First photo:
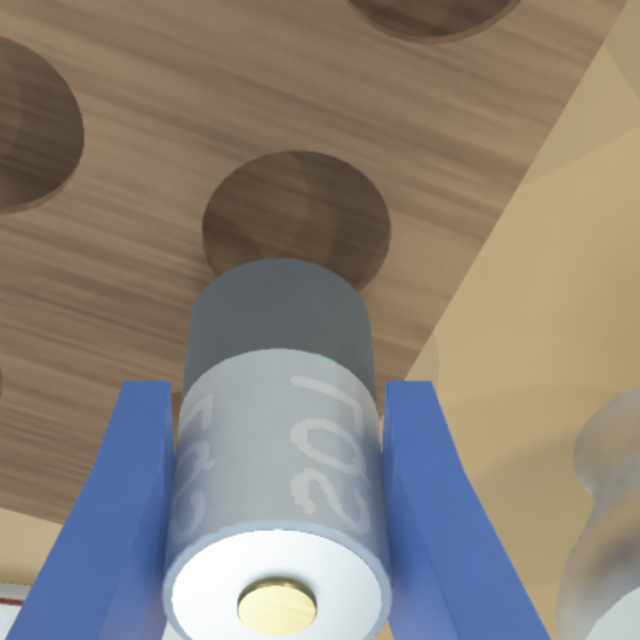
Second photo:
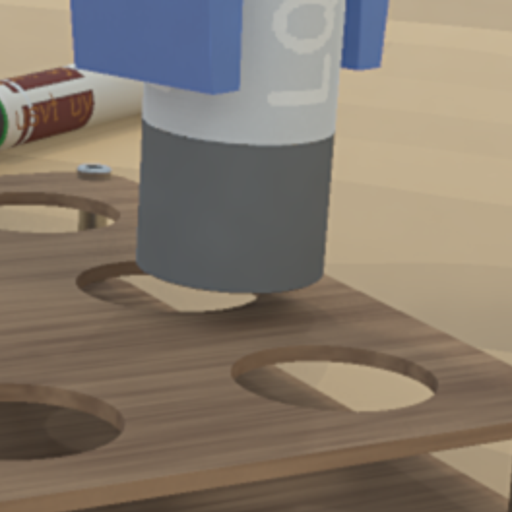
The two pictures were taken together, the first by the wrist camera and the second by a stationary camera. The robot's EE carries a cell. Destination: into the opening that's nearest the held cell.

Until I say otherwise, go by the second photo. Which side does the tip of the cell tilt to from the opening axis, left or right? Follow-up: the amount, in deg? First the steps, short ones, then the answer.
Tip at [230, 268]
30 mm back along its center line: [243, 50]
If it were straight, that would be at [240, 49]
The difference has a component of 2.7 px right
At about 7.54 px/mm, that's 2.7 / 7.54 = 0.4 mm
Its back end leans asin(0.4 / 30) = 1° that way, so its tip points left
Final answer: Left, 1°
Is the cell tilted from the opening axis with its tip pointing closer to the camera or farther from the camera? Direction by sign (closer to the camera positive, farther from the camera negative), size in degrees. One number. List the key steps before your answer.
Tip at [230, 268]
30 mm back along its center line: [243, 50]
If it were straight, that would be at [240, 49]
The difference has a component of 0.5 px closer to the camera
At about 1.25 px/mm, that's 0.5 / 1.25 = 0.4 mm
Its back end leans asin(0.4 / 30) = 1° that way, so its tip points farther from the camera
Final answer: -1
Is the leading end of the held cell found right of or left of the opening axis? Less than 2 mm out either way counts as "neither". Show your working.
Tip at [230, 268], opening at [168, 284]
Gap along the axis ≈ 5.6 mm
Pushed straight in, it lands at [228, 307]
Its miss has a component of 60.3 px right
Scale that way ≈ 7.11 px/mm
Offset = 60.3 / 7.11 = 8.5 mm
Final answer: Right
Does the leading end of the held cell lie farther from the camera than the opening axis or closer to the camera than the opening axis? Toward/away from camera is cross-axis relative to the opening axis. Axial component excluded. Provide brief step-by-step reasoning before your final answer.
The second photo: tip at [230, 268], opening at [168, 284]
The first photo: tip at [279, 332], opening at [296, 235]
Let g be the gap along the axis, d the offset away from the second photo's camera, and s the offset to the right in the second photo
s ≈ 8.5 mm
In the second photo it looks 2.7 mm out along the axis: 0.96 g + 0.27 d = 2.7
In the first photo it looks -2.6 mm across the axis (right is positive): 0.79 d + 0.61 s = -2.6
Solving: g = 5.6 mm, d = -9.9 mm
Final answer: Closer
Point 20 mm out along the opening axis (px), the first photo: [297, 319]
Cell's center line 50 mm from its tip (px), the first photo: [277, 602]
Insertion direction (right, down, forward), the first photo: [0.00, -0.63, 0.78]
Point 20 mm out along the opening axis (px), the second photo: [174, 146]
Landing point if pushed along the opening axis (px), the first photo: [279, 309]
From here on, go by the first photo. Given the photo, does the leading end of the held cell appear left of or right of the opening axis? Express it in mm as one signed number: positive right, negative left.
-2.4
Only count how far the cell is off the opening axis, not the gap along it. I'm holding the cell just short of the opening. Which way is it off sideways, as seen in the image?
Left.
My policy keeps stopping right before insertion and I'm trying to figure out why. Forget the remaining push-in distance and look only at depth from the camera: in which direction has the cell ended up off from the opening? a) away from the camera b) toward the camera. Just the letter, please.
a
